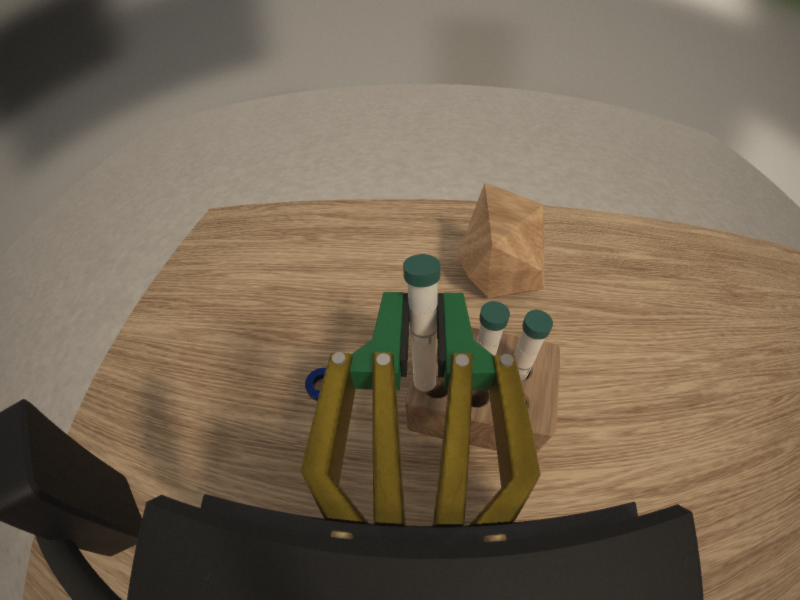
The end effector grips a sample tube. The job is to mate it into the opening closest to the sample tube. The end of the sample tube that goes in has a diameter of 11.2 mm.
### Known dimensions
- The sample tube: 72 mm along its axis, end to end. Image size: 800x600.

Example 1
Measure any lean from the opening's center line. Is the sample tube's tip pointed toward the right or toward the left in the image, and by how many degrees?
Toward the right, 1.9°

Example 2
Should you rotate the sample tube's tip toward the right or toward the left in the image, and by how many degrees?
Toward the left, 1.9°

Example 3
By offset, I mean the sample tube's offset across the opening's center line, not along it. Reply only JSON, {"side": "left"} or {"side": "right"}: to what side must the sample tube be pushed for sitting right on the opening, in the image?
{"side": "right"}

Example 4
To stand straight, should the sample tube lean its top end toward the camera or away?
toward
